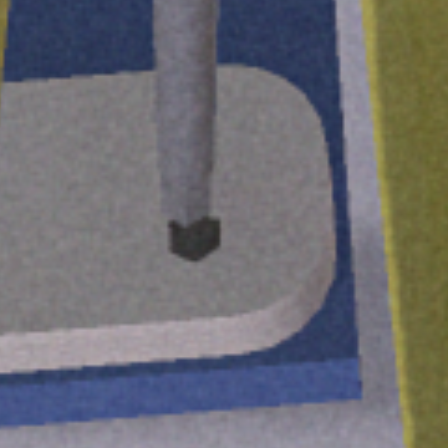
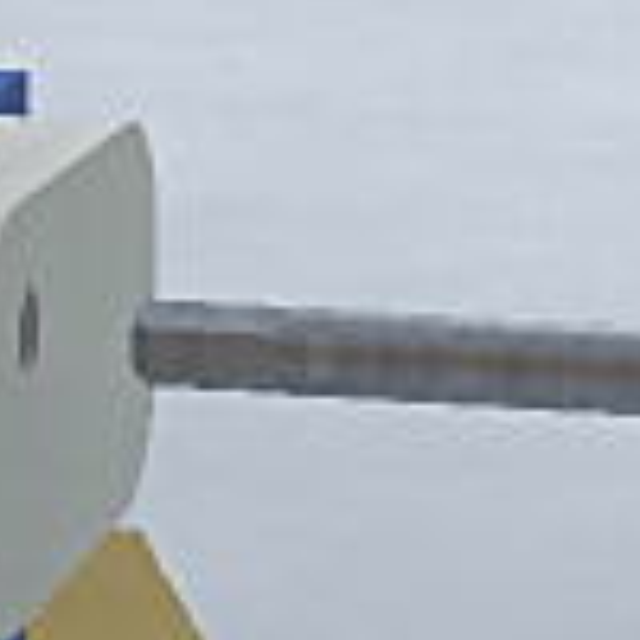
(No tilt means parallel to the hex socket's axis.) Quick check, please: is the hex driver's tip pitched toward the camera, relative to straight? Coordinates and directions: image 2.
No
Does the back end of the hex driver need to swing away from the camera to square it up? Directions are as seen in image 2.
Yes
